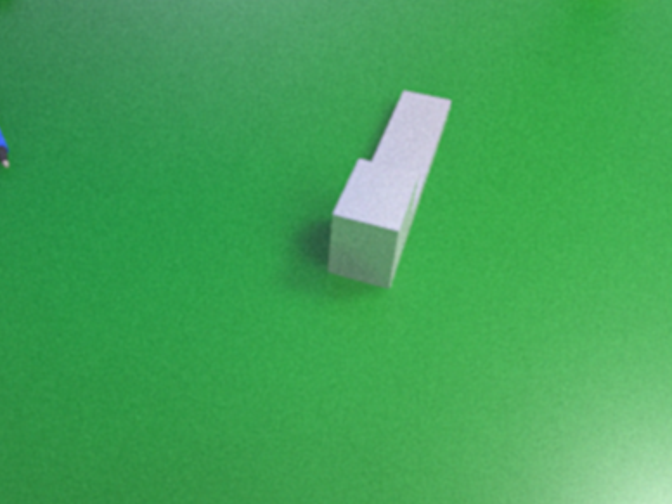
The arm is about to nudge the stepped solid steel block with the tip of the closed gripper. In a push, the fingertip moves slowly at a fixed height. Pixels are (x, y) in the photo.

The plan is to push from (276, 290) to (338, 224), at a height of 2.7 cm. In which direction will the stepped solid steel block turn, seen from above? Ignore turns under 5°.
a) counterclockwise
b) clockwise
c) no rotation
c
